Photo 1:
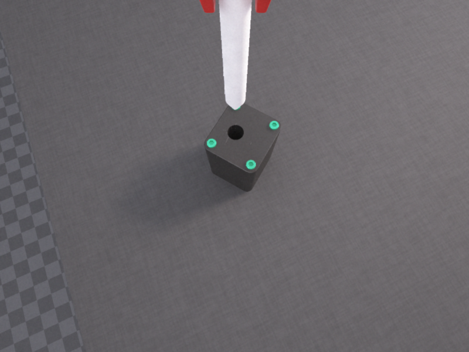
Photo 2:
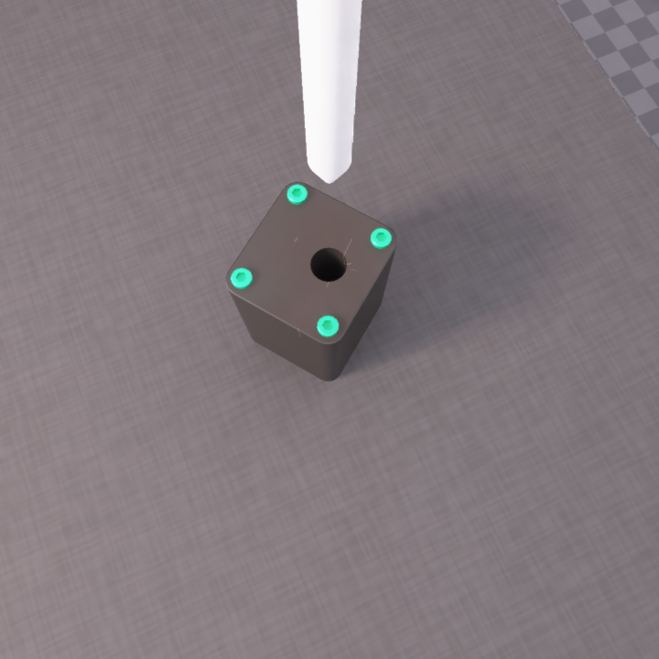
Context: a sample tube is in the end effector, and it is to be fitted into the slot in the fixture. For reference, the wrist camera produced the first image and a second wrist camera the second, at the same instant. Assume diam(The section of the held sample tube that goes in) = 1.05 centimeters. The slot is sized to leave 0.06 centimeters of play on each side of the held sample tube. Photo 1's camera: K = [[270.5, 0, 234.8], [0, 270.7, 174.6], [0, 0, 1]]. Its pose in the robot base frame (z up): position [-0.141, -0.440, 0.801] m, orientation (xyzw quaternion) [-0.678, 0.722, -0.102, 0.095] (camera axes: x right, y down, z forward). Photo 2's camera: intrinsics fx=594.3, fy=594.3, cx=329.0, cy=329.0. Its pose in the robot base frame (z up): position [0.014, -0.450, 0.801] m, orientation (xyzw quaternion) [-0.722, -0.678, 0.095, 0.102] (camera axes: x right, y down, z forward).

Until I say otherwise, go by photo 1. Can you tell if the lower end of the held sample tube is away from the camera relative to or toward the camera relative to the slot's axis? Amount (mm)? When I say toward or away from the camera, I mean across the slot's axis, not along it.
5 mm toward
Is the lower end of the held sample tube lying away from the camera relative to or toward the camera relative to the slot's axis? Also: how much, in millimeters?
5 mm toward
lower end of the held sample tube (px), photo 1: [235, 107]
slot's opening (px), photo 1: [235, 132]
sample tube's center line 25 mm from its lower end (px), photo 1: [235, 79]
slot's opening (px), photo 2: [328, 264]
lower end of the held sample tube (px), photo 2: [329, 178]
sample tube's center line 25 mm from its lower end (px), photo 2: [329, 117]
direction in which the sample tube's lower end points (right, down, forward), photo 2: [0.00, 0.28, 0.96]
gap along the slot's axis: 44 mm
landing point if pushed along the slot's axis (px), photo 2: [329, 249]
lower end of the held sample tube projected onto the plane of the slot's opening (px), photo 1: [235, 139]
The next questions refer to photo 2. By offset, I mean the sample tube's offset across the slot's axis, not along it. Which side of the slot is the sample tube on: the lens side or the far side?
the far side
